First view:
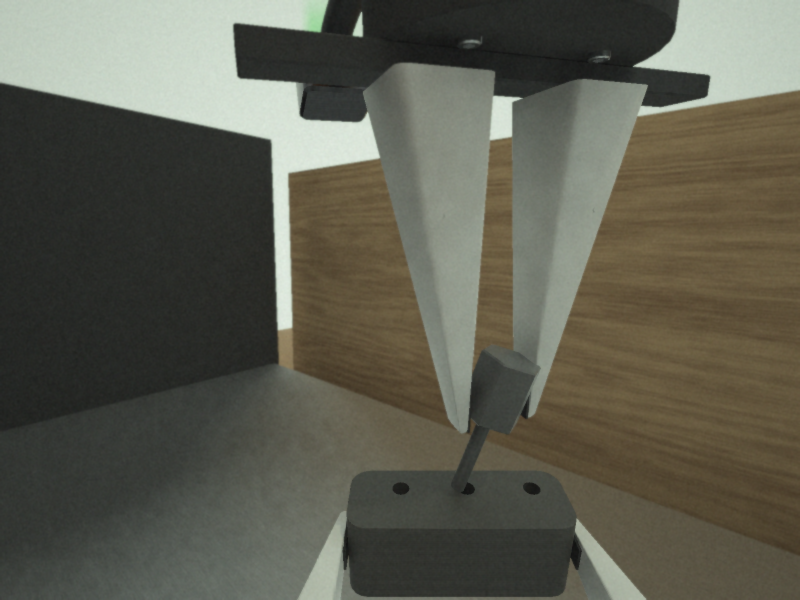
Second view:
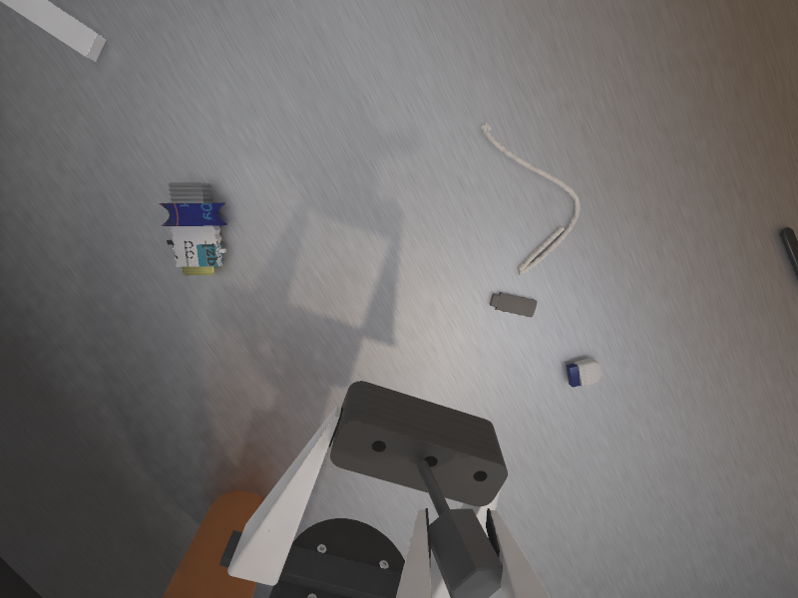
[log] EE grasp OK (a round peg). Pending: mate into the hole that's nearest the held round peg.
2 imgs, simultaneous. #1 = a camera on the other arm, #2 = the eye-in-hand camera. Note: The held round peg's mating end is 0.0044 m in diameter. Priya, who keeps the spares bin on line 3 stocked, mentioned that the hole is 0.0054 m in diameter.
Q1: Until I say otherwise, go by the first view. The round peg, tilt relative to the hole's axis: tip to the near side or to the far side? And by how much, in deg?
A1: near side, 6°

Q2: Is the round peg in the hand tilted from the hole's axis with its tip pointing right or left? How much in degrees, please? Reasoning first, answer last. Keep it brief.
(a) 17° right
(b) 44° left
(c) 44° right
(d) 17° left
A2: Tip at (457, 486)
30 mm back along its center line: (492, 404)
If it were straight, that would be at (461, 402)
The difference has a component of 31.2 px right
At about 3.49 px/mm, that's 31.2 / 3.49 = 8.9 mm
Its tail end leans asin(8.9 / 30) = 17° that way, so its tip points left
Final answer: d

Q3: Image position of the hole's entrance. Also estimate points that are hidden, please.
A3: (466, 488)

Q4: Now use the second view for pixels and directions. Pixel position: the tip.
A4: (422, 464)

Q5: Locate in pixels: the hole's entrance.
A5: (430, 461)

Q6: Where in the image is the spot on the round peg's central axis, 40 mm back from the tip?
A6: (470, 569)

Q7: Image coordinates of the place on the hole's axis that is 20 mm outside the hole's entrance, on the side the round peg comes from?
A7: (434, 506)

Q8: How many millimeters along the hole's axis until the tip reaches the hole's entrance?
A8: 1.7 mm

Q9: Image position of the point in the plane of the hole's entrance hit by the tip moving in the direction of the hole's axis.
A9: (422, 461)

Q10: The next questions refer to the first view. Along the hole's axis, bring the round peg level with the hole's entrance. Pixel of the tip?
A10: (457, 490)

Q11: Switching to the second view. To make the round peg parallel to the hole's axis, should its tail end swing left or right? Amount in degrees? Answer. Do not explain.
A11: left, 18°
